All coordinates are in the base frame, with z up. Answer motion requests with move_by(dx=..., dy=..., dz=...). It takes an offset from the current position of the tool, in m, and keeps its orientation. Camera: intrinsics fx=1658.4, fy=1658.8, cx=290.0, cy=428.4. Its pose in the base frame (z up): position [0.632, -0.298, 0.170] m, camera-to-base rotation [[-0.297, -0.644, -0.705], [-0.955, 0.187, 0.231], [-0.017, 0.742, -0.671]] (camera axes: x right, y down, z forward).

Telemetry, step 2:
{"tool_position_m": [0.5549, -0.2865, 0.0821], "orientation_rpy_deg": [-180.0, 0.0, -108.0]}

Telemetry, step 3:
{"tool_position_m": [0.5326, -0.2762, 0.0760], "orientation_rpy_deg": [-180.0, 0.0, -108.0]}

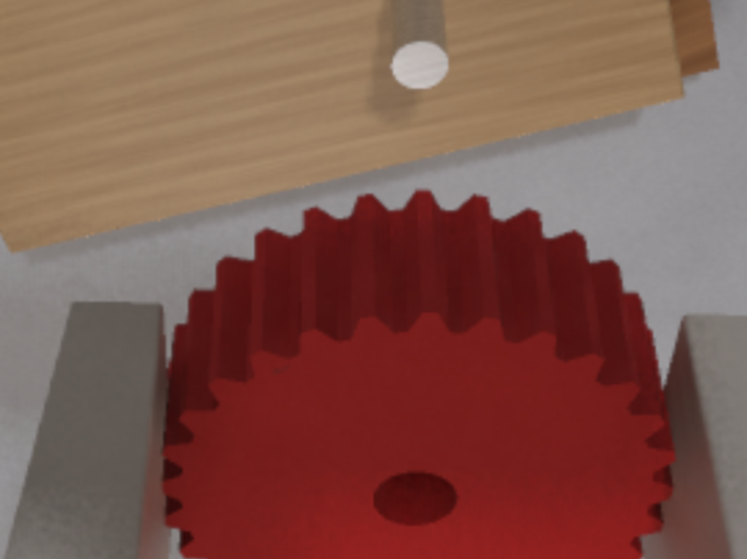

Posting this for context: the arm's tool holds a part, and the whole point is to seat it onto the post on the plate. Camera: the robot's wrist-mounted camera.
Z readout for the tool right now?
0.0760
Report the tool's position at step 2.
[0.5549, -0.2865, 0.0821]
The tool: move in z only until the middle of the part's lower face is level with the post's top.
move_by(dx=0.0000, dy=0.0000, dz=-0.0435)
